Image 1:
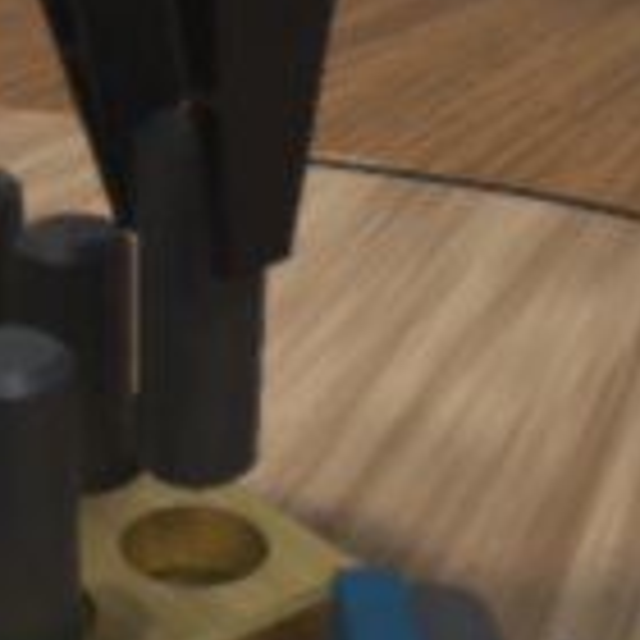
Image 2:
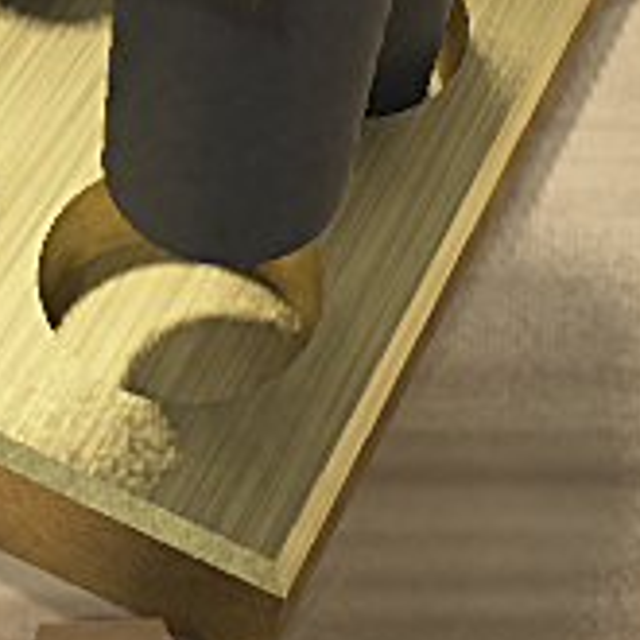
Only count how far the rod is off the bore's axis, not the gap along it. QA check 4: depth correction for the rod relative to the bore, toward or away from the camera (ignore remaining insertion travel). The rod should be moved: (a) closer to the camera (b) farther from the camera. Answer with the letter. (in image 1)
a
